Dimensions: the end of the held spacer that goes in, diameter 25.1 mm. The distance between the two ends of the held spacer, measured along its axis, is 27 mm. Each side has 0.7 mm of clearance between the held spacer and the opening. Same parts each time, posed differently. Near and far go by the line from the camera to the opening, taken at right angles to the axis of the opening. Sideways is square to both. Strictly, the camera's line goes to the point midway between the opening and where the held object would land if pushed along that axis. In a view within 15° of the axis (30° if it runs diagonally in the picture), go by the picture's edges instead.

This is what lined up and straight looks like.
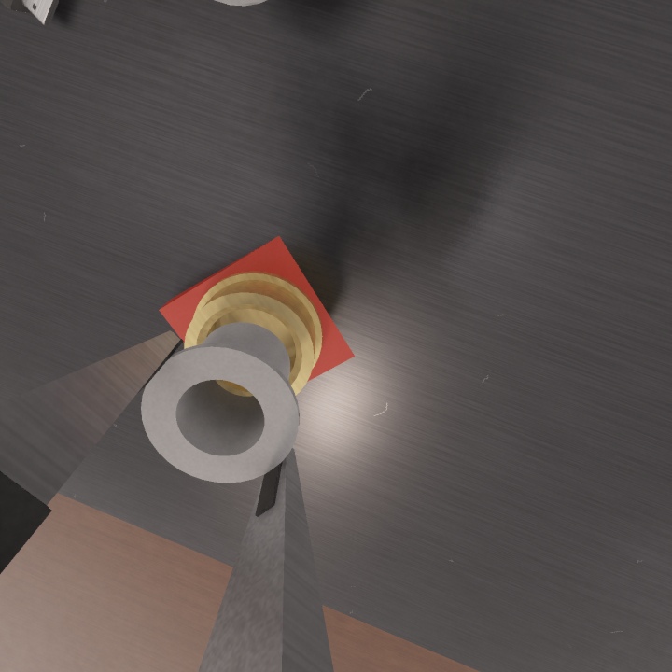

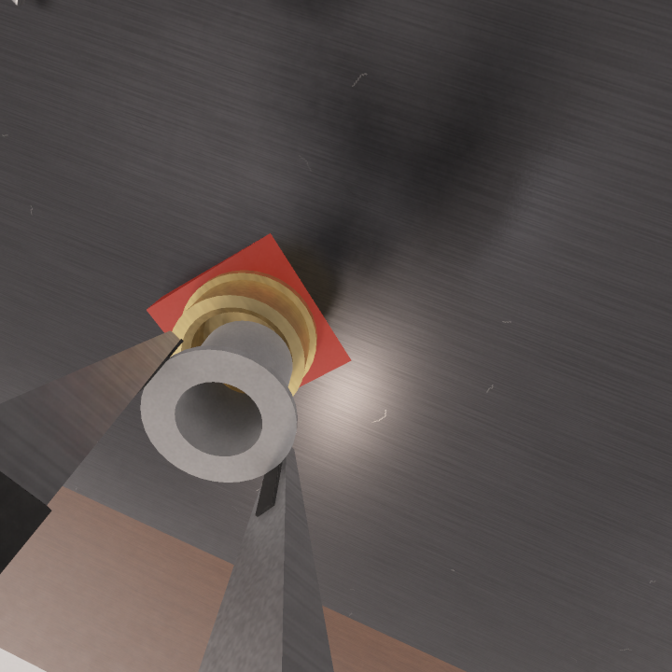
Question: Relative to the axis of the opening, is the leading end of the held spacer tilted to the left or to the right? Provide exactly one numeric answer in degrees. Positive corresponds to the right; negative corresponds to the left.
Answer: 0
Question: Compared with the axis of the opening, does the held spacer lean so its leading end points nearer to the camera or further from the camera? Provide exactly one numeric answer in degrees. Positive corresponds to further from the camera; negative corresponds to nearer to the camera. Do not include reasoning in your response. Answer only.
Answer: 0
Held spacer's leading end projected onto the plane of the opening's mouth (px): [246, 363]

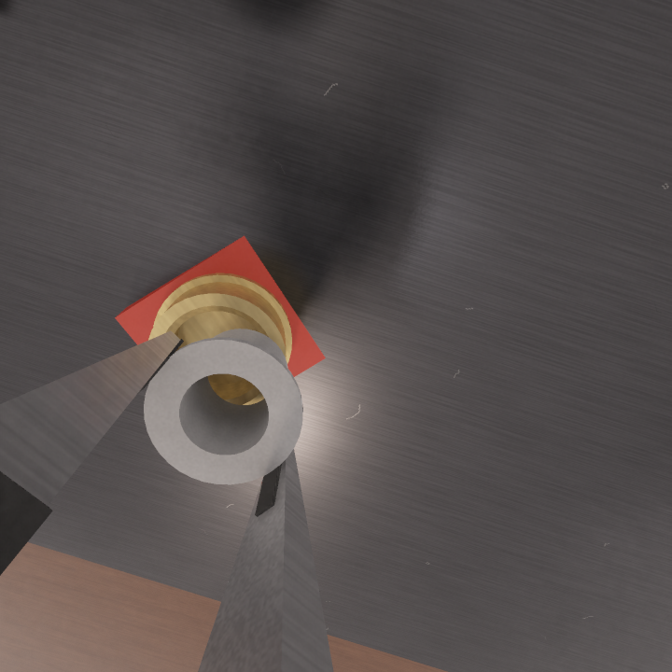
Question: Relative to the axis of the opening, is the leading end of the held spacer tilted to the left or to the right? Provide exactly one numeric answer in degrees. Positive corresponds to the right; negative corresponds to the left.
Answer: +5
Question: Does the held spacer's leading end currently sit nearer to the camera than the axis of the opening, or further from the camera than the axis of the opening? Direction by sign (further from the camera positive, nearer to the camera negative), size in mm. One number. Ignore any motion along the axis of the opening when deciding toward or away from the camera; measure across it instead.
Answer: +1.6
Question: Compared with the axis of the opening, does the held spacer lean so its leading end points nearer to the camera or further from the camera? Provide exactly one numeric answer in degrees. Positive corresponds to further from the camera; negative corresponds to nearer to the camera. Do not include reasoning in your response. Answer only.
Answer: +3
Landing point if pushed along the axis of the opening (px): [242, 371]

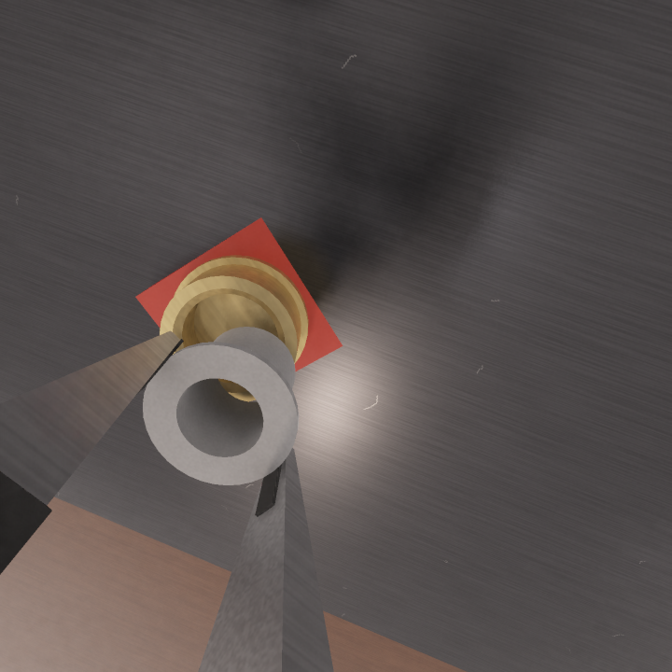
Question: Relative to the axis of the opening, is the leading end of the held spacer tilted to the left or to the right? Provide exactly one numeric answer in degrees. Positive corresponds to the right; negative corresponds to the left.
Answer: +4
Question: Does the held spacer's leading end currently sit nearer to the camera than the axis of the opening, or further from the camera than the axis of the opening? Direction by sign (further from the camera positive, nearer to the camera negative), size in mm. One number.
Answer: +4.0
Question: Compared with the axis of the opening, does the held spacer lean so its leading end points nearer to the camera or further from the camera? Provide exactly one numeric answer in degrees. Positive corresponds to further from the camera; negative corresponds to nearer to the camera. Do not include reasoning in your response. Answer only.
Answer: +1
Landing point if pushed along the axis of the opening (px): [251, 368]

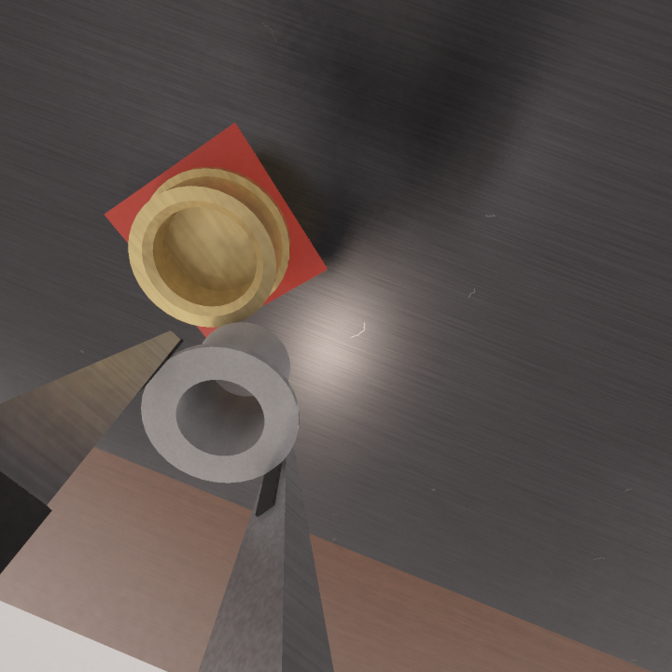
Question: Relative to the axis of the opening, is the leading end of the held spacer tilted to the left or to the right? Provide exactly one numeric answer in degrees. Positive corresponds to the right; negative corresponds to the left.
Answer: +3
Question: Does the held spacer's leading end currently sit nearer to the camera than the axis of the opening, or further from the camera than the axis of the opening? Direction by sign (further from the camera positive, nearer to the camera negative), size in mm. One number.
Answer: +19.3
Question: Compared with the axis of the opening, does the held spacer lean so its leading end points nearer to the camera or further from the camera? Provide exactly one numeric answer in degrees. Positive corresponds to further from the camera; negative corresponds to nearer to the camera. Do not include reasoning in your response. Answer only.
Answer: +6
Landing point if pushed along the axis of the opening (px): [247, 355]

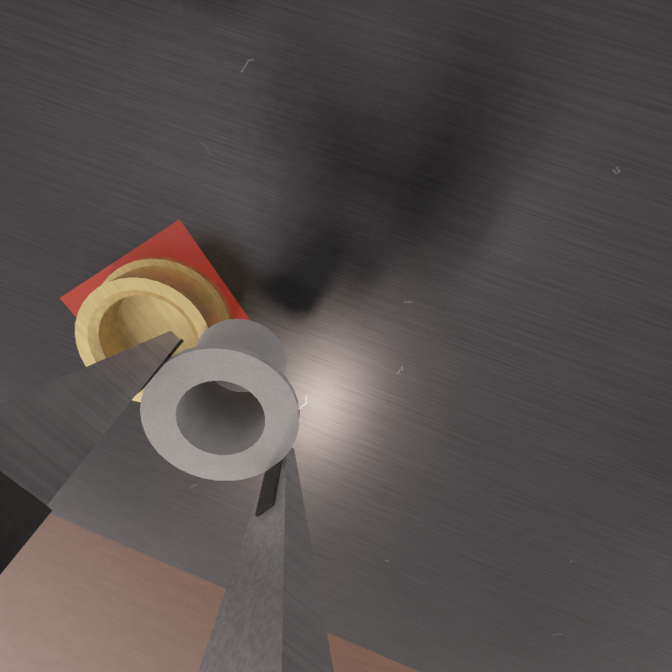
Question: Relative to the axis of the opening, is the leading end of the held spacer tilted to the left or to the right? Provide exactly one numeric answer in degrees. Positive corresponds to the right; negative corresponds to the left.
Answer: -2
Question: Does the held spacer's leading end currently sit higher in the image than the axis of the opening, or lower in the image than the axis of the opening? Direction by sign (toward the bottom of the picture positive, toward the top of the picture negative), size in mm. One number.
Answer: +4.2
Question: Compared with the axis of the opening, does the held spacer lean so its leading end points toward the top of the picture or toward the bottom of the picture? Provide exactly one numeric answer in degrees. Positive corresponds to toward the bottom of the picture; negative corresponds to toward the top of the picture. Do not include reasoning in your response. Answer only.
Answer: -2
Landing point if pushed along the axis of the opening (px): [242, 358]

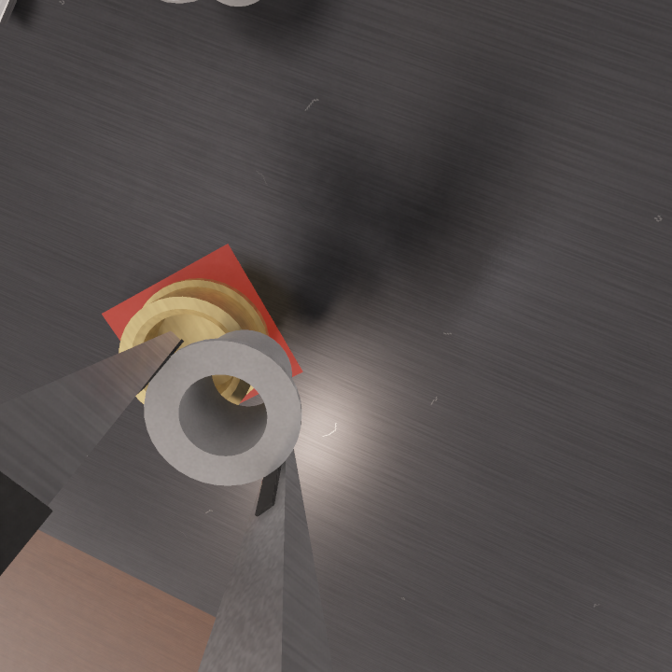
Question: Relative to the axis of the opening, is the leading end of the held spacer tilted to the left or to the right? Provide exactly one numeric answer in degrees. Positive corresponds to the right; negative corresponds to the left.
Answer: 0
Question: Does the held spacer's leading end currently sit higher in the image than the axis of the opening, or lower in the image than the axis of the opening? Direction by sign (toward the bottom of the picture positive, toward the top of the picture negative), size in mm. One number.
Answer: +2.8
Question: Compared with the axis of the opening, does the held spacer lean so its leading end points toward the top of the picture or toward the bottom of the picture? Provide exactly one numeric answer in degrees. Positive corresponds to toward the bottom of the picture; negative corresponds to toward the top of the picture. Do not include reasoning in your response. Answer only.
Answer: +2
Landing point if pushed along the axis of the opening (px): [247, 371]

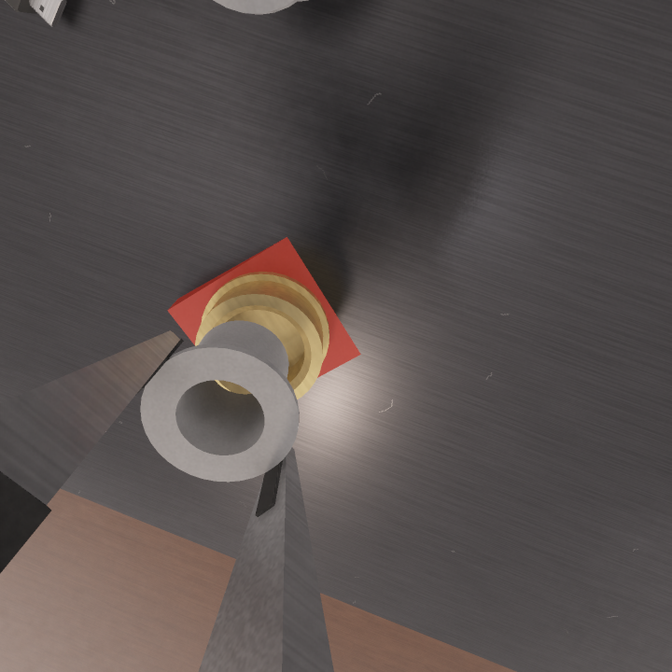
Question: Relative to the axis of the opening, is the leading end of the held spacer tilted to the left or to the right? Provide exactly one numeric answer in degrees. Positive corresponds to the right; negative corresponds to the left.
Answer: 0
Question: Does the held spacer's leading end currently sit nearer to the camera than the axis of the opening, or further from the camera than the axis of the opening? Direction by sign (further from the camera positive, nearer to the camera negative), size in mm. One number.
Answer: -0.3
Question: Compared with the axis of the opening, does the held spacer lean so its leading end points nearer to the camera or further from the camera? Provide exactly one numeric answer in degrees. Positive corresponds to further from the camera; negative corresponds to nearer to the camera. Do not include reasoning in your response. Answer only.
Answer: 0
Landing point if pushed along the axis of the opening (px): [248, 350]
